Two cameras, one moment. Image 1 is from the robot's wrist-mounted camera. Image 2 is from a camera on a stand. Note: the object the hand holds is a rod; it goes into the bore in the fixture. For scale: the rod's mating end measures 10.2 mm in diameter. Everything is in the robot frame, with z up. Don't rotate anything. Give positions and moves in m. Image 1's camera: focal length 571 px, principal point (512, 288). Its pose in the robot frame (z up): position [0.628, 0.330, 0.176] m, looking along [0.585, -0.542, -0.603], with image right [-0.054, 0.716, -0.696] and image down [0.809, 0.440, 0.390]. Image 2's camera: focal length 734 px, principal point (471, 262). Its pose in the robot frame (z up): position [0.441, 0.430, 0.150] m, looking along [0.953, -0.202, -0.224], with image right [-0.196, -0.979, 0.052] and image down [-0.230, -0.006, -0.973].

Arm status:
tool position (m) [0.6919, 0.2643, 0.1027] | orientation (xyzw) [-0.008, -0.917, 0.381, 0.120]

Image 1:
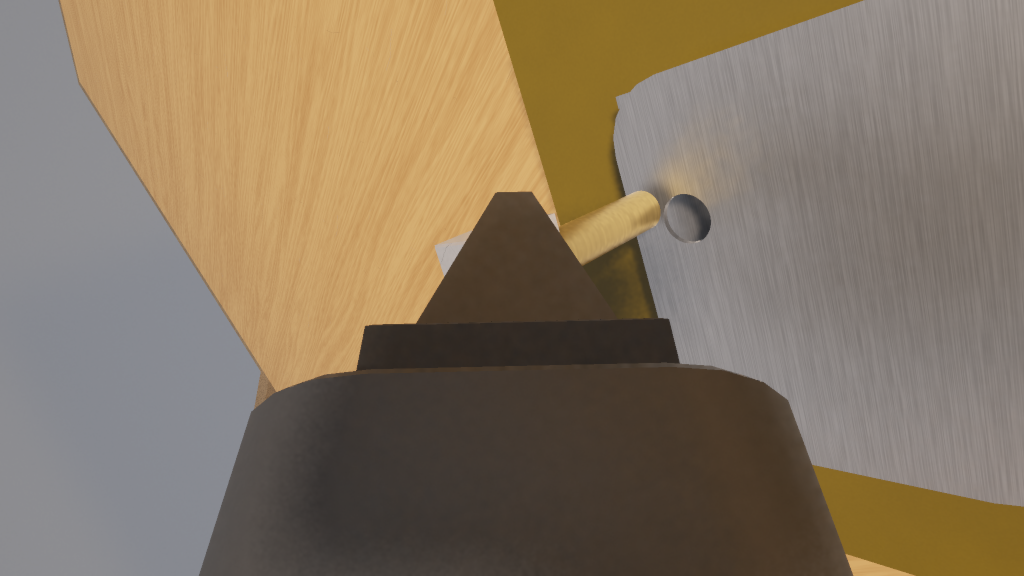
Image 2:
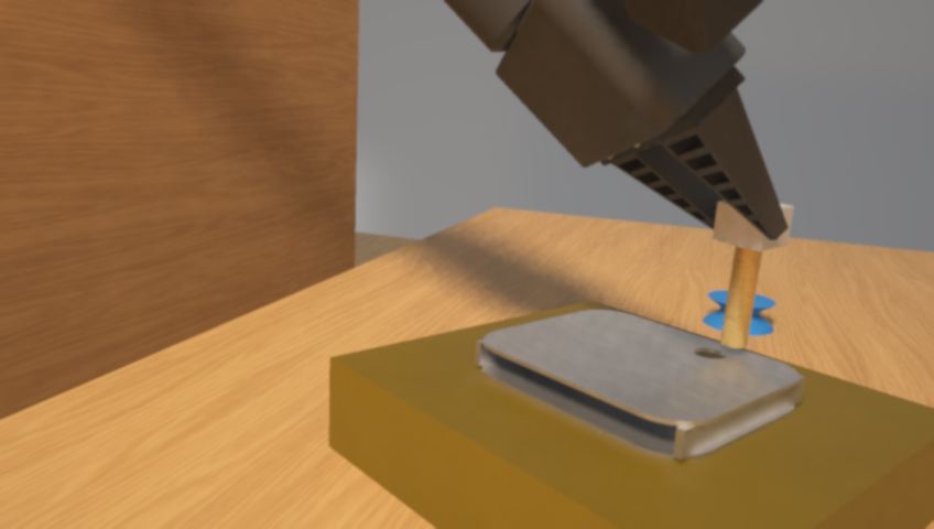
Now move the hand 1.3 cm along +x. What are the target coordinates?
[0.7049, 0.2643, 0.1027]
